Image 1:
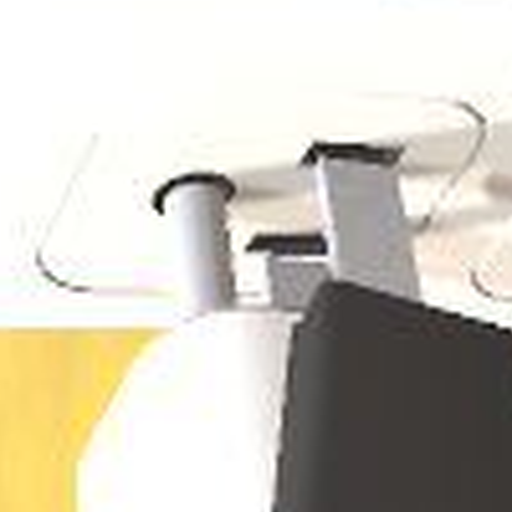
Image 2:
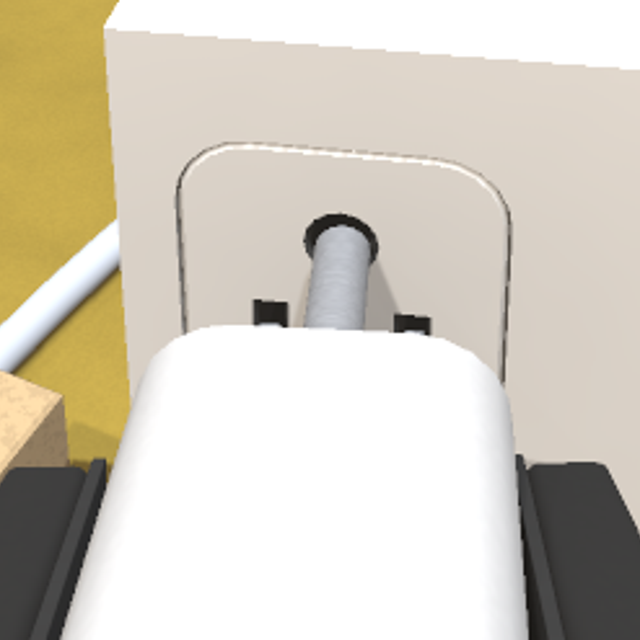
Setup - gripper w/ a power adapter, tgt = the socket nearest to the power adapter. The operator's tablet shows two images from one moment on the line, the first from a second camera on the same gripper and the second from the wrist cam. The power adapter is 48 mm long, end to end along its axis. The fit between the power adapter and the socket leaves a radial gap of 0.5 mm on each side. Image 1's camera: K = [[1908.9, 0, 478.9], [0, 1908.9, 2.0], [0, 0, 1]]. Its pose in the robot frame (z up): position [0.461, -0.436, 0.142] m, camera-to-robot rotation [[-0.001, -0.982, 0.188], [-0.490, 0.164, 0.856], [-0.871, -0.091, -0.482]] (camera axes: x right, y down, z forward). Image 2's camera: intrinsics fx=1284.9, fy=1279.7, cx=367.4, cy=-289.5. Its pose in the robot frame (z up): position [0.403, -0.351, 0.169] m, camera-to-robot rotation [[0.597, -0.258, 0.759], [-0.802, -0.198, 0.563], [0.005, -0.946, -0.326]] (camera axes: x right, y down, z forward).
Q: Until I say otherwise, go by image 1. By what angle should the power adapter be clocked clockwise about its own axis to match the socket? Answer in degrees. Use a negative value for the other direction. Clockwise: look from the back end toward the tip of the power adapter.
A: 0

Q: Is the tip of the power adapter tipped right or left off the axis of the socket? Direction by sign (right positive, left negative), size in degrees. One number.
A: 3

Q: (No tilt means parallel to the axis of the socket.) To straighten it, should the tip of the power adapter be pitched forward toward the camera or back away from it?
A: The tip should be pitched forward toward the camera.

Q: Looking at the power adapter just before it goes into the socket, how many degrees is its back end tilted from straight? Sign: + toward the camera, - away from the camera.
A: +6°

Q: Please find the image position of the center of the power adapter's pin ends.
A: (264, 207)

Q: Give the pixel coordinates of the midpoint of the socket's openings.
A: (263, 198)

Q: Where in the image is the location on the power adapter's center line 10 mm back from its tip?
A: (279, 311)

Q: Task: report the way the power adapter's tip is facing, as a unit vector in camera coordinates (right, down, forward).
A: [-0.19, -0.72, 0.67]

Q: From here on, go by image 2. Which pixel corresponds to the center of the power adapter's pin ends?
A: (342, 305)

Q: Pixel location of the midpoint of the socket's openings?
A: (341, 298)

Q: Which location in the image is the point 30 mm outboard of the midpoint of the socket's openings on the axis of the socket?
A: (275, 638)

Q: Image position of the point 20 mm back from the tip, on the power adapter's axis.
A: (322, 494)

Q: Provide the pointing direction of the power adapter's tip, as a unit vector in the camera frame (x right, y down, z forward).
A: [0.05, -0.23, 0.97]

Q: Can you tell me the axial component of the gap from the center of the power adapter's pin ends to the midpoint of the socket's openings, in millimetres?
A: 0.9

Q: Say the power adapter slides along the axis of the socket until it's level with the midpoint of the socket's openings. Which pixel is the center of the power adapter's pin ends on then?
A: (343, 297)

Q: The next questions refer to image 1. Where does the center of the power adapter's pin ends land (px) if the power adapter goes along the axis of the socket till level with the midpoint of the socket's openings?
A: (262, 197)

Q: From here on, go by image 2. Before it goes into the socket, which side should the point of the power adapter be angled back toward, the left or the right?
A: It should be angled back toward the right.
